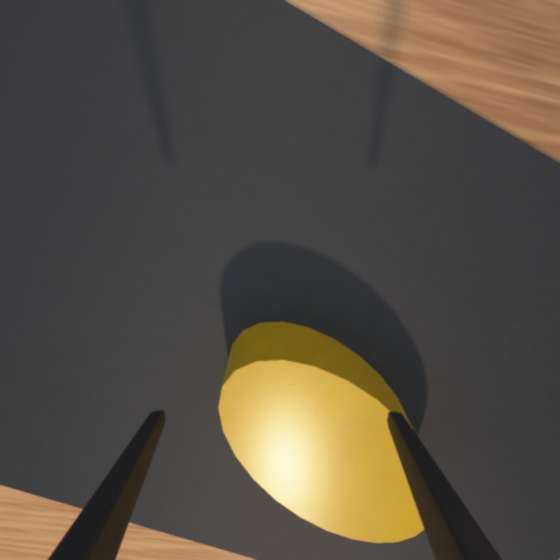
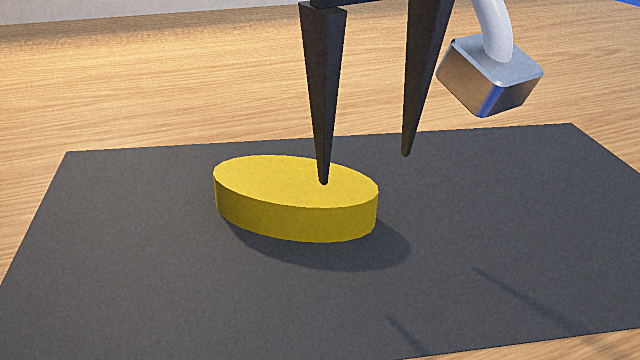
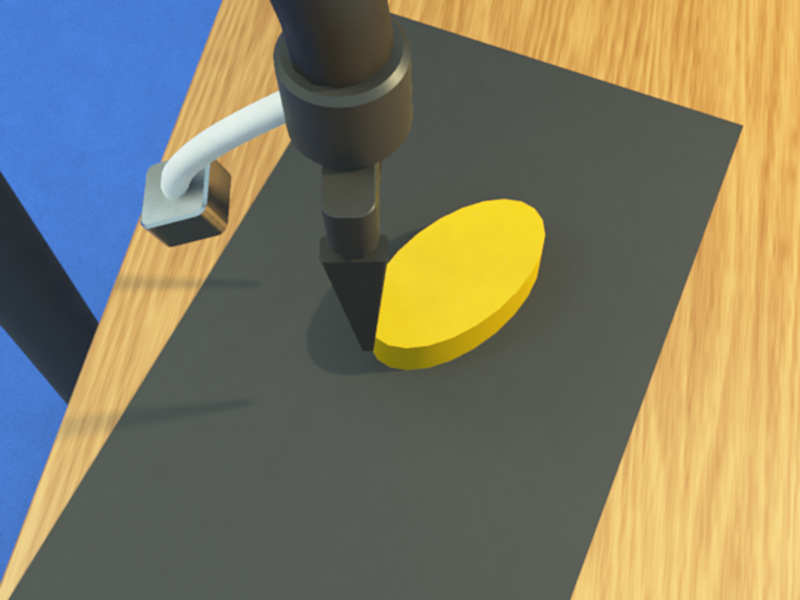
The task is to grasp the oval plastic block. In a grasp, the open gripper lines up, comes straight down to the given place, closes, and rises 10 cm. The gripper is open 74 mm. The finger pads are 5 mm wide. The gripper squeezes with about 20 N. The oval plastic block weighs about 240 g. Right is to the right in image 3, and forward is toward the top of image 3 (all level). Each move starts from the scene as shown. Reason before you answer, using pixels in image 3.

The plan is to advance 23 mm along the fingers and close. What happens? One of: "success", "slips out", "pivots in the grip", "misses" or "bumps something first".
Open fingertips: (371, 256) and (370, 362)
Their height above the table: 38 mm
Way in: clear.
Between the pads: nothing. They close 5 mm short of it.
Answer: misses

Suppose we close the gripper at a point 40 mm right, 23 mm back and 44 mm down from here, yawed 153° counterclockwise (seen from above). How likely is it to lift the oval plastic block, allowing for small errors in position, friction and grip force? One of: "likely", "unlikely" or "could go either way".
Open fingertips: (410, 405) and (461, 308)
Their height above the table: 17 mm
Way in: a finger hits the oval plastic block at (464, 297).
Answer: unlikely
